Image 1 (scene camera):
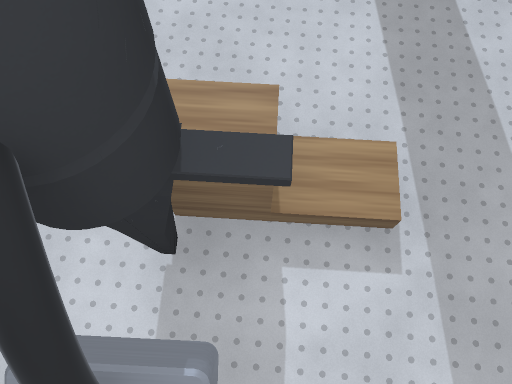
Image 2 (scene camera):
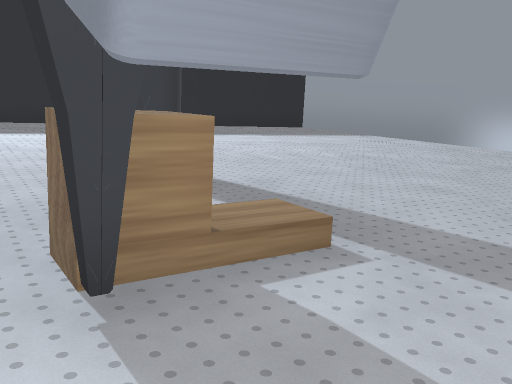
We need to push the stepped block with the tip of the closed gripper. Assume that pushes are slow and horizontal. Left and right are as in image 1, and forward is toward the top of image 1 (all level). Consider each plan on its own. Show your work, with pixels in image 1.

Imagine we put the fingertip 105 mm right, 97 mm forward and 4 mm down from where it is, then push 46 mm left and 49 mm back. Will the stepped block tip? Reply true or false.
Center of mass: (250, 163)
Path: (336, 107) to (269, 173)
The push is 4 mm up, and the edge of the base is 30 mm past the center of mass.
Tipping takes table friction over about 7.5, and most tables have less.
Answer: false

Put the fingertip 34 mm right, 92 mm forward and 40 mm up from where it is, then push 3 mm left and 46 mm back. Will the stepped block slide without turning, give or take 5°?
Center of mass: (250, 163)
Path: (227, 74) to (220, 145)
Looking along the push, its line passes 16 mm right of the center of mass.
Pushing on the right turns it counterclockwise.
Answer: No

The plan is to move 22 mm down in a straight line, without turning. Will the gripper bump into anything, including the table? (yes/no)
Path of the gripper's tip: (170, 246) to (176, 254)
Height above the table: 8 mm to -14 mm
After 9 mm, a finger hits the table at (166, 255).
Answer: yes

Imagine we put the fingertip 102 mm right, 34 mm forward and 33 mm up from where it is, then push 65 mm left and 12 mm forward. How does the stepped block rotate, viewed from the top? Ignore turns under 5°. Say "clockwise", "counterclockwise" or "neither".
Center of mass: (250, 163)
Path: (350, 170) to (231, 151)
The line of the push goes through the center of mass.
That leaves almost no lever to turn it.
Answer: neither
